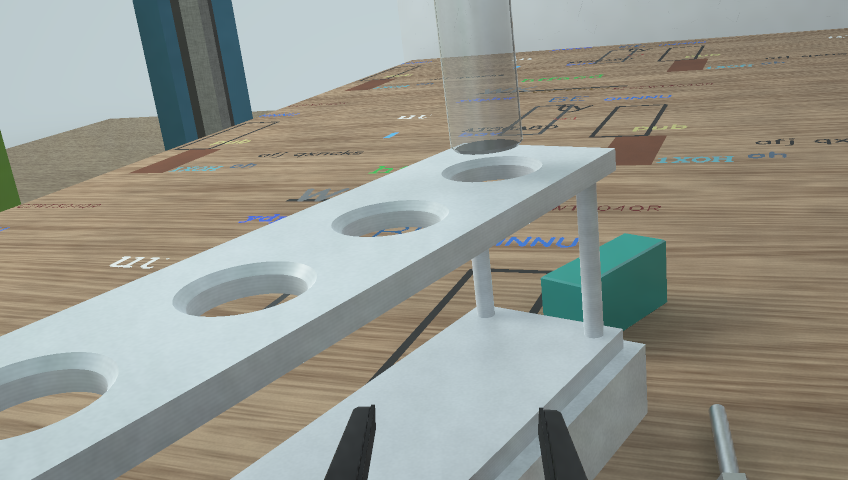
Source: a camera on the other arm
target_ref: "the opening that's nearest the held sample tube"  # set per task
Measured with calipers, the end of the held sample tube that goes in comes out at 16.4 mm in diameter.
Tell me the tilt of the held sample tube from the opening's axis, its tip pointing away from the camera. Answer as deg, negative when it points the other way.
0
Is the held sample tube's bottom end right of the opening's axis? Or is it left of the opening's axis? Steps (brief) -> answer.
Tip at x=486, y=146, opening at x=491, y=168
Gap along the axis ≈ 6.4 mm
Pushed straight in, it lands at x=489, y=174
Its miss has a component of 2.6 px left
Scale that way ≈ 4.33 px/mm
Offset = 2.6 / 4.33 = 0.6 mm
=> Left
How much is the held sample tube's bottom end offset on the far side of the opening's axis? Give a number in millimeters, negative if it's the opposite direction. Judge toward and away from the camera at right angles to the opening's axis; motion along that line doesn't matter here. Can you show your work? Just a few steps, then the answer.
Tip at x=486, y=146, opening at x=491, y=168
Gap along the axis ≈ 6.4 mm
Pushed straight in, it lands at x=489, y=174
Its miss has a component of 5.3 px toward the camera
Scale that way ≈ 1.05 px/mm
Offset = 5.3 / 1.05 = 5.0 mm
=> -5.0
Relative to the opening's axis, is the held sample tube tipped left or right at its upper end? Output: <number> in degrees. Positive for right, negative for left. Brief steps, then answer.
Tip at x=486, y=146
30 mm back along its center line: x=473, y=10
If it were straight, that would be at x=474, y=10
The difference has a component of 1.1 px left
At about 4.66 px/mm, that's 1.1 / 4.66 = 0.2 mm
Its upper end leans asin(0.2 / 30) = 0° that way
=> 0
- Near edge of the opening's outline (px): x=492, y=179
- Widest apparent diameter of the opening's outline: 86 px
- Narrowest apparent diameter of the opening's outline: 20 px
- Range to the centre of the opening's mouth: 19.4 cm
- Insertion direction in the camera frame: [0.11, 0.94, 0.31]
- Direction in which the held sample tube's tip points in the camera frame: [0.12, 0.94, 0.31]
